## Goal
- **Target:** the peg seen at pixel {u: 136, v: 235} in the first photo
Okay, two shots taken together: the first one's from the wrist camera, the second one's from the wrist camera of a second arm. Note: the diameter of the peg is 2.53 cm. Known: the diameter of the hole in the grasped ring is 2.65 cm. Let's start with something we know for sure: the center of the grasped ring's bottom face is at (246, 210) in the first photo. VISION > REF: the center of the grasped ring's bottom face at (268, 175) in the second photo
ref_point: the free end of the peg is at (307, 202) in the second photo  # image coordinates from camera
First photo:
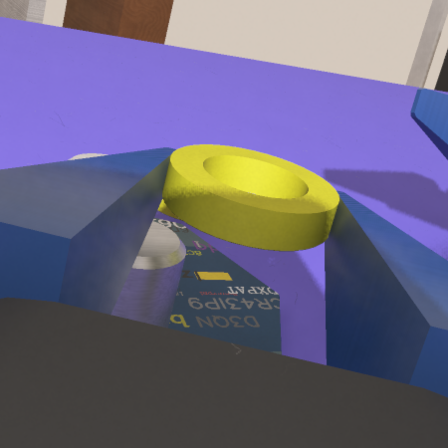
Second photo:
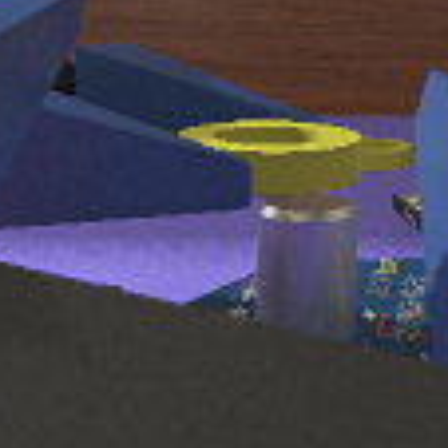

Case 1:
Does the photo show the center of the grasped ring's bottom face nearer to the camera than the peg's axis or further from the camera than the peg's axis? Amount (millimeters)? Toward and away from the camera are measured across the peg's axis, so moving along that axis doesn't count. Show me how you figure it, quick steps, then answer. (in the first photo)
The first photo: lower end at (246, 210), peg at (136, 235)
The second photo: lower end at (268, 175), peg at (307, 202)
Let g be the gap along the axis, d the offset away from the first photo's camera, and s the offset to the right in the first photo
s ≈ 24.6 mm
In the first photo it looks 10.8 mm out along the axis: 0.9 g + 0.43 d - 0.04 s = 10.8
In the second photo it looks -9.2 mm across the axis (right is positive): 0.87 d - 0.5 s = -9.2
Solving: g = 11.4 mm, d = 3.6 mm
Answer: Further, 3.6 mm
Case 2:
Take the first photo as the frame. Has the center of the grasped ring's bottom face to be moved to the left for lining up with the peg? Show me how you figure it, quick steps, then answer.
Lower end at (246, 210), peg at (136, 235)
Gap along the axis ≈ 11.3 mm
Pushed straight on, it lands at (236, 251)
Its miss has a component of 100.5 px to the right
Scale that way ≈ 4.08 px/mm
Offset = 100.5 / 4.08 = 24.6 mm
Answer: Yes
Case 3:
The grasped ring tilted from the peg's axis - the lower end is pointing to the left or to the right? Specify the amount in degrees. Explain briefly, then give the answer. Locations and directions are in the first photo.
Lower end at (246, 210)
10 mm back along its center line: (256, 173)
If it were straight, that would be at (256, 173)
The difference has a component of 0.1 px to the right
At about 4.1 px/mm, that's 0.1 / 4.1 = 0.0 mm
Its back end leans asin(0.0 / 10) = 0° that way
Answer: 0°
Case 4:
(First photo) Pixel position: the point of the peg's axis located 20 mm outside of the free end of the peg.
(153, 158)
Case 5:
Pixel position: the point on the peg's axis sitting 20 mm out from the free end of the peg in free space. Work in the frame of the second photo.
(308, 123)
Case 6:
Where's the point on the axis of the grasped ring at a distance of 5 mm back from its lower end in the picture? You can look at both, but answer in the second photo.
(268, 154)
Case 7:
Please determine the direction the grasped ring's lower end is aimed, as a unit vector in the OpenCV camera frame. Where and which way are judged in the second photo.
[-0.02, 1.00, 0.02]
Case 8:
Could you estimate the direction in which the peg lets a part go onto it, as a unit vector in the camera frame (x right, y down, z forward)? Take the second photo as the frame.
[-0.02, 1.00, 0.02]
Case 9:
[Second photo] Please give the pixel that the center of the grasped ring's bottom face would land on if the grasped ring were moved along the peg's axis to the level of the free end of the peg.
(267, 224)
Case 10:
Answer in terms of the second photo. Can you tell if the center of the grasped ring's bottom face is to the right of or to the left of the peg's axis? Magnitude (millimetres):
Left, 9.6 mm
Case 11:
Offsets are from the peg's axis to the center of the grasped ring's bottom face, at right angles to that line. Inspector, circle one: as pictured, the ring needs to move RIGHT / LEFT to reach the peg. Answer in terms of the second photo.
Right
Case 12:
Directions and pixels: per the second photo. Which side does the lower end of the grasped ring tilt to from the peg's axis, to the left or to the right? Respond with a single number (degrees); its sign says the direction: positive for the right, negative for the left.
0
